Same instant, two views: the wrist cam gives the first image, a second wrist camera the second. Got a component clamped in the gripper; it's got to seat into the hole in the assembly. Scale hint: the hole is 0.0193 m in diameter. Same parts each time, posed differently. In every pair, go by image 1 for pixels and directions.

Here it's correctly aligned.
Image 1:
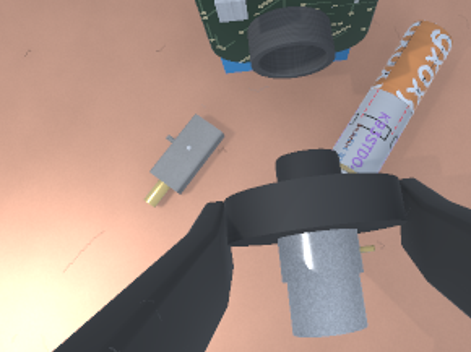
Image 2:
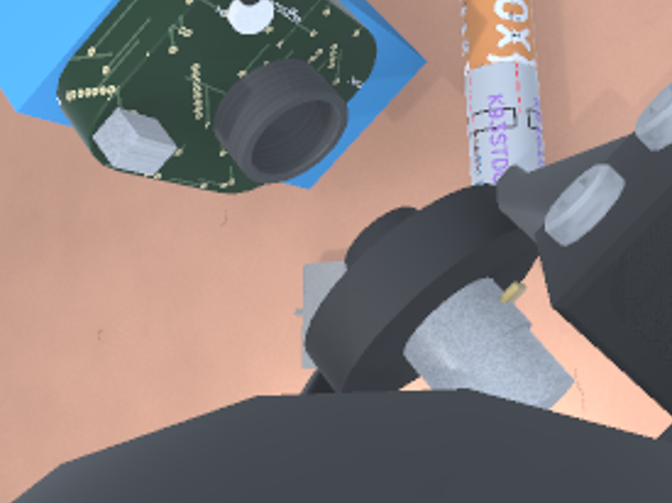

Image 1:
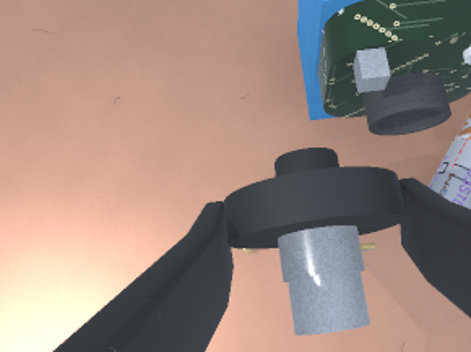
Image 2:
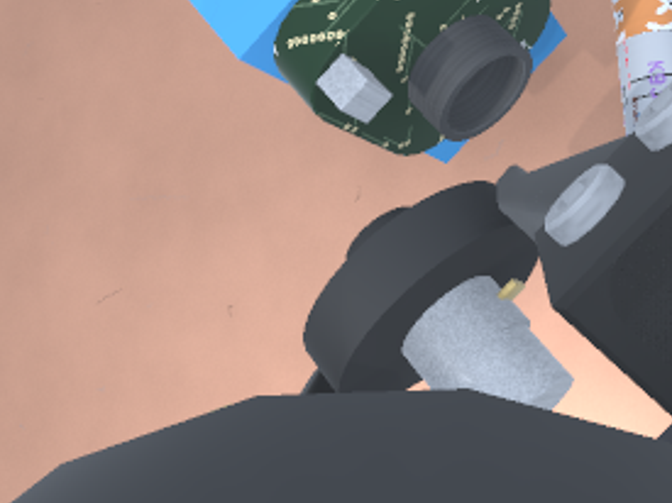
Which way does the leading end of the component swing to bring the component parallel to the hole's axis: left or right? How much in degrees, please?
Right, 1°

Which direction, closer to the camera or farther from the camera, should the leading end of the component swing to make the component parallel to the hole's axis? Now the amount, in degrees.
Closer, 1°

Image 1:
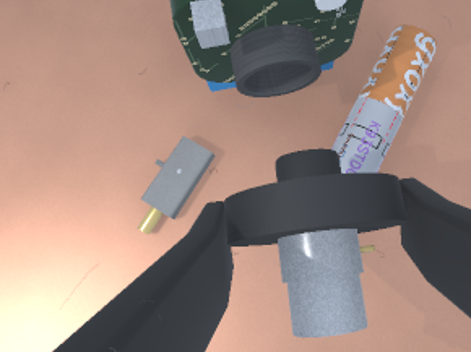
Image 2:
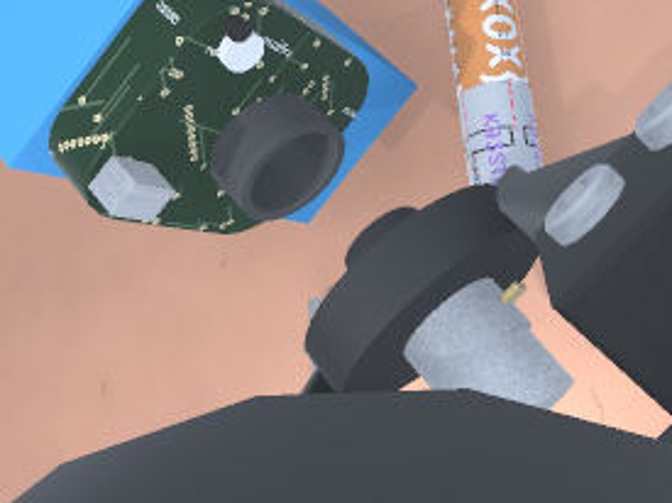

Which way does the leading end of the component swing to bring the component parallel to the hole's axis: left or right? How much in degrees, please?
Left, 5°

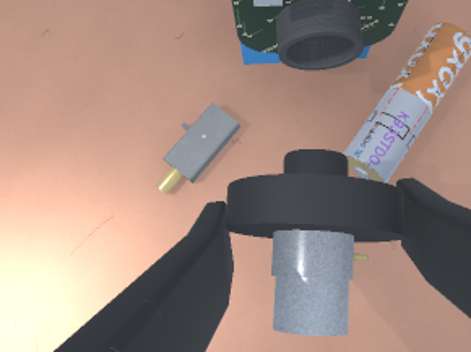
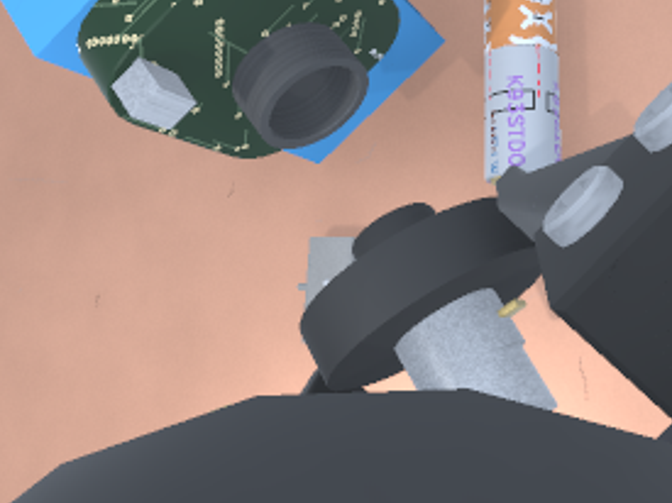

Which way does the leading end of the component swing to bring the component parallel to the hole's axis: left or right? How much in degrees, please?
Left, 7°

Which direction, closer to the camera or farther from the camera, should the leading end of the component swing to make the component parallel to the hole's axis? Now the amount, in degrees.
Closer, 1°

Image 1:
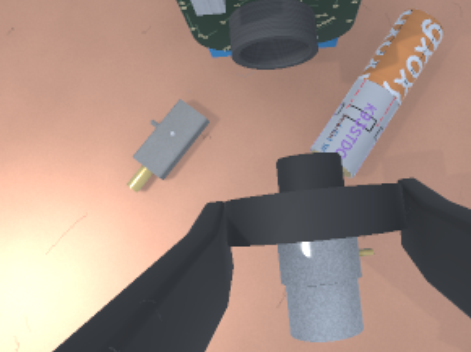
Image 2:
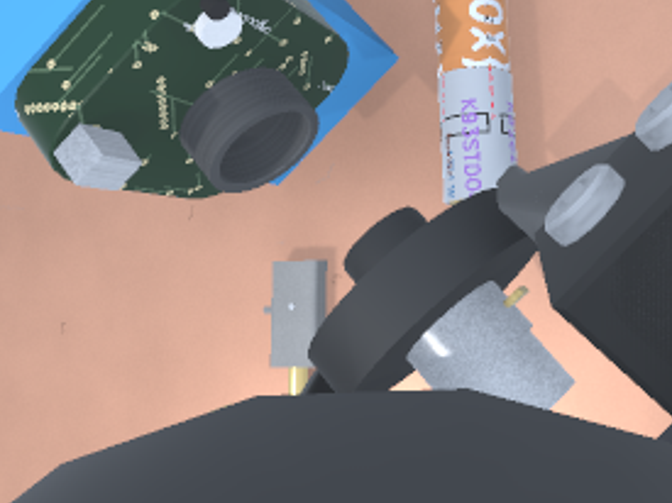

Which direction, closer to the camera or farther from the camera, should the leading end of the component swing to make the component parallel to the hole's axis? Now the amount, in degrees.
Farther, 3°

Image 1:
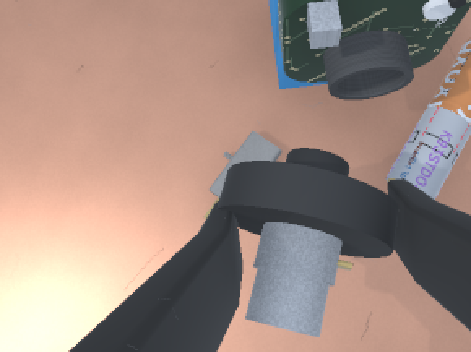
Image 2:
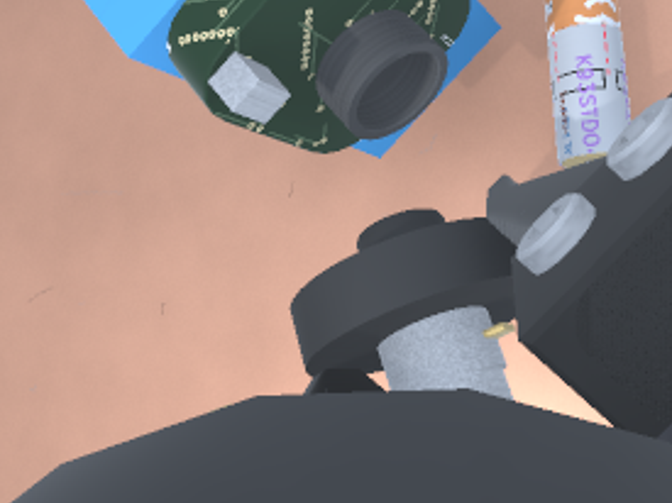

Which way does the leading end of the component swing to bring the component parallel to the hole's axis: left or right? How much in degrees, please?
Left, 19°

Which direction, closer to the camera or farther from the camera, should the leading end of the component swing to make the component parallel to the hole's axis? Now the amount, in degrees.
Closer, 9°
